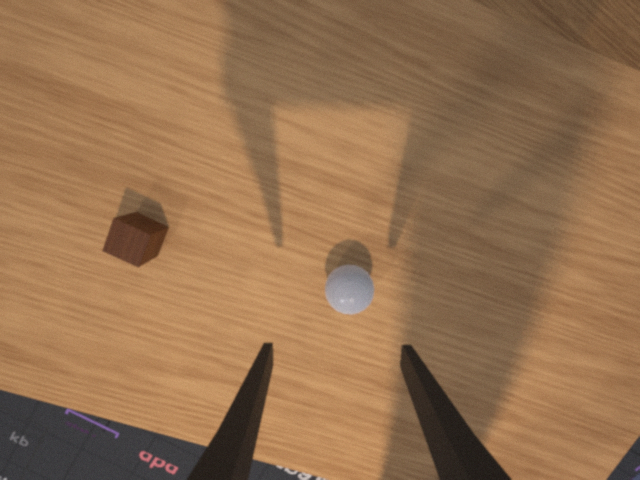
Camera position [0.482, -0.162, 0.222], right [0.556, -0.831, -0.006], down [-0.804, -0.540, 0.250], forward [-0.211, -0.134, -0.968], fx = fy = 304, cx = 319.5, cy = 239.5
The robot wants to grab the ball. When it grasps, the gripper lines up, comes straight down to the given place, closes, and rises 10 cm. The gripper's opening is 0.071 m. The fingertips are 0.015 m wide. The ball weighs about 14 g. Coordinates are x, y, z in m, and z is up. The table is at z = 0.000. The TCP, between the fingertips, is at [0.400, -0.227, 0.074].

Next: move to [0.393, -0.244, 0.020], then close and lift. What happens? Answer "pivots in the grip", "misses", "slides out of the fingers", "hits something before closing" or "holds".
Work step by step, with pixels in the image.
Open fingertips: [298, 327] and [394, 328]
Their height above the table: 0.020 m
Way in: clear.
Between the pads: nothing. They close 0.005 m to the side of it.
Answer: misses
